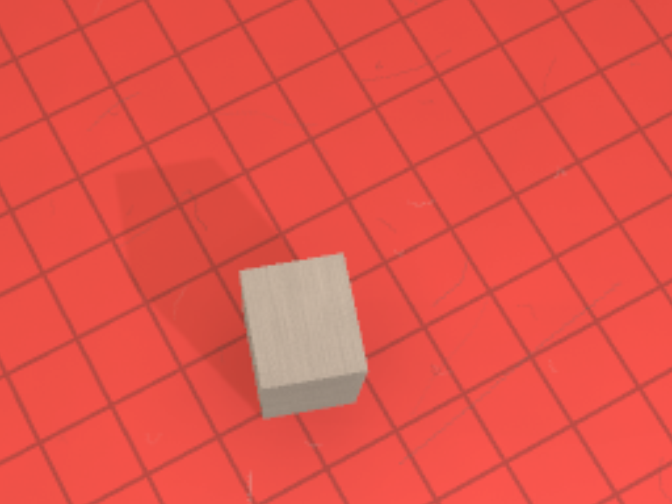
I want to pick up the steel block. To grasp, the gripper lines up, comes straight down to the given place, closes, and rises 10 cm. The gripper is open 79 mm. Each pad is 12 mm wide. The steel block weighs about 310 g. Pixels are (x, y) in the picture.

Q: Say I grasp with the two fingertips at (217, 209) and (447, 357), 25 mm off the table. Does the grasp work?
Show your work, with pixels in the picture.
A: Way in: clear.
The fingers overlap it by 17 mm from their tips.
They meet a corner or a slope.
That's too steep for friction to hold.
Answer: No
